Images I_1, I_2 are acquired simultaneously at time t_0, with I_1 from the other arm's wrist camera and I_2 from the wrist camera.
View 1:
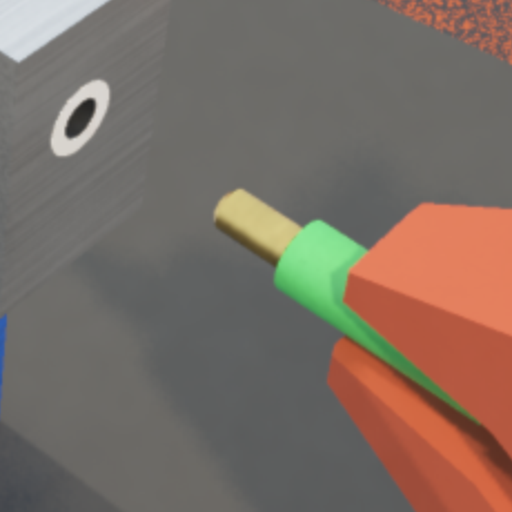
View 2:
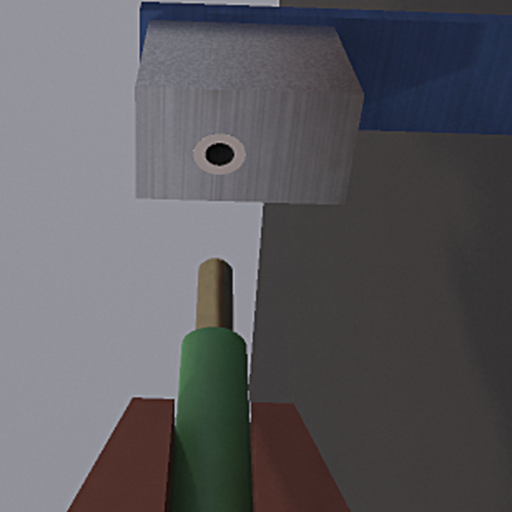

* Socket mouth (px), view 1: (80, 118)
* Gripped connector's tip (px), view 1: (225, 205)
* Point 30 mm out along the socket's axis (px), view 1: (276, 246)
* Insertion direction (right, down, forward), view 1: [-0.72, -0.50, 0.48]
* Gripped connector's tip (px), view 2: (215, 265)
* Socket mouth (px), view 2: (219, 154)
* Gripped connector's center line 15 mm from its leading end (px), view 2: (213, 383)
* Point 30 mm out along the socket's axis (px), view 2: (224, 318)
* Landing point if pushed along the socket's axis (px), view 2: (213, 154)
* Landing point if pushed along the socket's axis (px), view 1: (80, 111)
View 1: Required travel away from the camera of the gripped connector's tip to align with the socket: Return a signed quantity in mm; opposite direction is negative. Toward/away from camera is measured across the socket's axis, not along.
0.9
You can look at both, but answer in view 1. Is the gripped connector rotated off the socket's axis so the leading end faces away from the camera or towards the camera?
Away
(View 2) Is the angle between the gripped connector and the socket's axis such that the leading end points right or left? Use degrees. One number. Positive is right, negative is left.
2
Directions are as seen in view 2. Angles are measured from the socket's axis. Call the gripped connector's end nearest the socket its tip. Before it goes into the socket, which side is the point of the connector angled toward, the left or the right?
It's angled toward the right.
